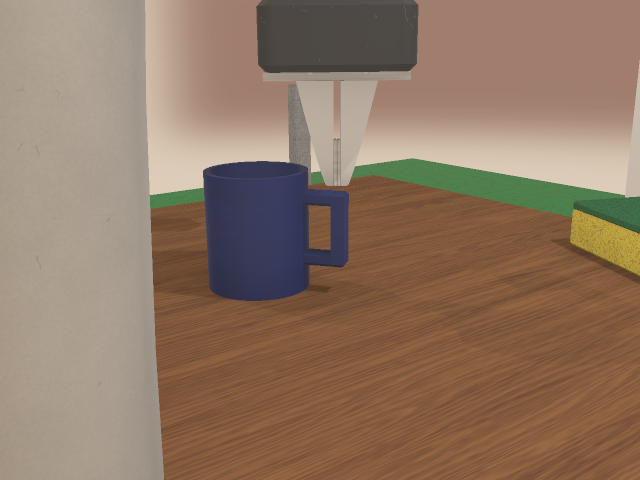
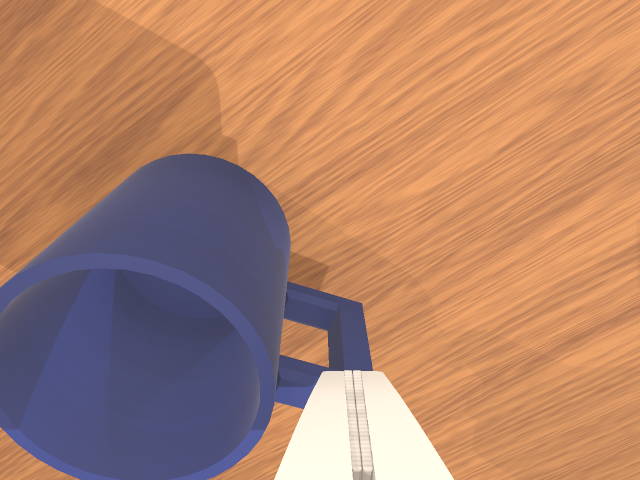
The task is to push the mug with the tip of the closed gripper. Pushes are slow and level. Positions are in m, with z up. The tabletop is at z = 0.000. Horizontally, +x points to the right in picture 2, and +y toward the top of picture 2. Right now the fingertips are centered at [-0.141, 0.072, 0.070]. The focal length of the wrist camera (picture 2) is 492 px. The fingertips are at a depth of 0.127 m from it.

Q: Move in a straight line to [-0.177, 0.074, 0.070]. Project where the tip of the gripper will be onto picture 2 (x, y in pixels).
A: [211, 370]

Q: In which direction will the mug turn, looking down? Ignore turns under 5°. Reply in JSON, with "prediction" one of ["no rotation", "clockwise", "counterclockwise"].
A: {"prediction": "no rotation"}
